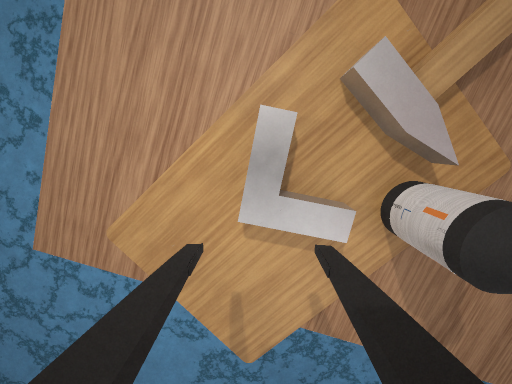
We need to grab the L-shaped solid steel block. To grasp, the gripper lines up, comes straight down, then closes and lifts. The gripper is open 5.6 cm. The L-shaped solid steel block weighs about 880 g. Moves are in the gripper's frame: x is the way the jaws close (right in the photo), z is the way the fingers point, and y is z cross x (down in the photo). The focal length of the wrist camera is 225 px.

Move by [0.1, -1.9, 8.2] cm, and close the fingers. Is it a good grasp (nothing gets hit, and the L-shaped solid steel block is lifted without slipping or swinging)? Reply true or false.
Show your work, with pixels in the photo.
Open fingertips: [226, 184] and [293, 184]
Their height above the table: 0.9 cm
Way in: clear.
The fingers overlap it by 1.9 cm from their tips.
Width at the pads: 2.8 cm
Once gripped, the pads press on it about 10° from head-on.
Weight: about 880 g
Center of mass: [283, 187], 1.7 cm horizontally from the middle of where it's gripped
The pads can hold that.
Answer: true
